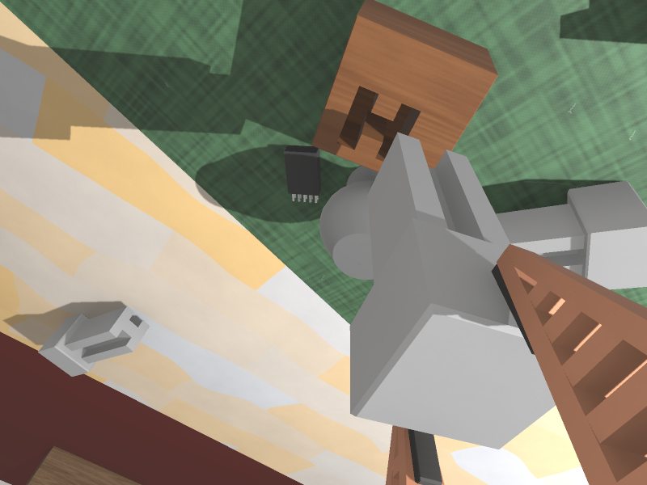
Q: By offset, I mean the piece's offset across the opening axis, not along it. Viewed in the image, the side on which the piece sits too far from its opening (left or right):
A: Right
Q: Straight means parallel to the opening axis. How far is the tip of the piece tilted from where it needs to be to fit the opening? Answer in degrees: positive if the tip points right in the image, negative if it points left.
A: -8°
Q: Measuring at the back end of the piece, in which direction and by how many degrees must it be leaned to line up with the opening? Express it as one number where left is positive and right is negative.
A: +8°
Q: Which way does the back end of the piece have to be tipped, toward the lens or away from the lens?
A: Away from the lens
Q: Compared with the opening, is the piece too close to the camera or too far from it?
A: Too far
